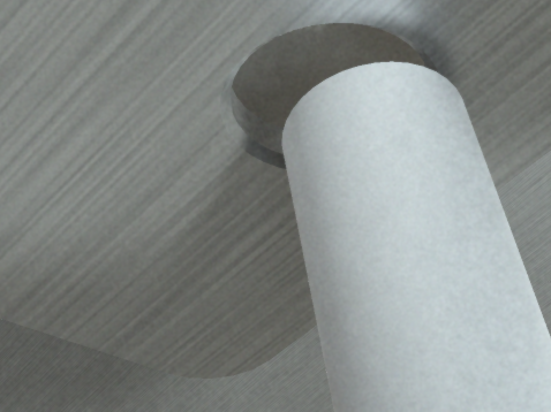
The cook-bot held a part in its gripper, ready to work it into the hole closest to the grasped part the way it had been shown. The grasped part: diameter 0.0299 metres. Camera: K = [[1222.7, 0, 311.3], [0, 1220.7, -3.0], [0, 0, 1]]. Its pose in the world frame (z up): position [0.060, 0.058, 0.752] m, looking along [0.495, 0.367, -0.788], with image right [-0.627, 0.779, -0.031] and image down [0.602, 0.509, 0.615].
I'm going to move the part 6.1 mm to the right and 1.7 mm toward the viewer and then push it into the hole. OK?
Not yet. That move goes the wrong way. Swing the part's rear end 5 deg to the left and 3 deg away from the viewer, pivoting on its tip. Shift the part 6.1 mm to the left and 1.7 mm toward the viewer. Then slide it straight in.
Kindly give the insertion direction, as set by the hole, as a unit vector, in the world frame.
[0.00, -0.14, -0.99]
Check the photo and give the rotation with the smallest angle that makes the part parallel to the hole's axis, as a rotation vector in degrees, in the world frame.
[1, 6, -1]
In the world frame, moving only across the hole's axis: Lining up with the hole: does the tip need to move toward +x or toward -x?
+x
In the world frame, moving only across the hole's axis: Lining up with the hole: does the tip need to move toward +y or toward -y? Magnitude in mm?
5.4 mm -y
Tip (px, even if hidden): [372, 123]
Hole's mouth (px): [331, 102]
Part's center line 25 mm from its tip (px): [405, 243]
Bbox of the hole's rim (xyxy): [230, 30, 430, 166]
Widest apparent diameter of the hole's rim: 201 px
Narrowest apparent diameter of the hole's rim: 134 px
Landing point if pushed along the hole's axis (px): [369, 104]
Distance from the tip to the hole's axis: 6.3 mm
